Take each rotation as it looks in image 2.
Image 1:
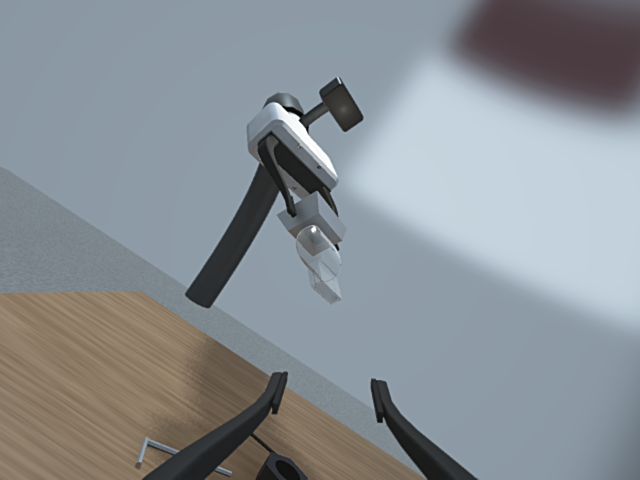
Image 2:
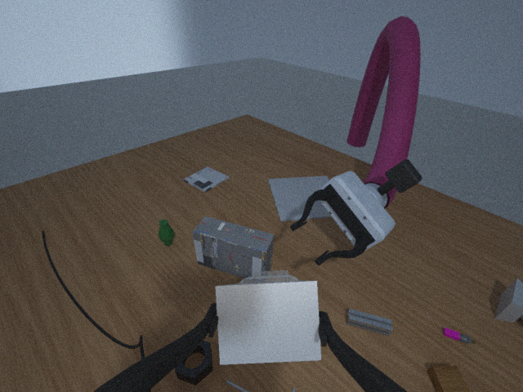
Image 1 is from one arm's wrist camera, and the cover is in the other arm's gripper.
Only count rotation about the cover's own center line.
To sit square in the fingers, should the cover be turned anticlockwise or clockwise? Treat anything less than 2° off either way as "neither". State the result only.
Clockwise

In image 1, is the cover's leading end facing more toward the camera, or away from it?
Toward
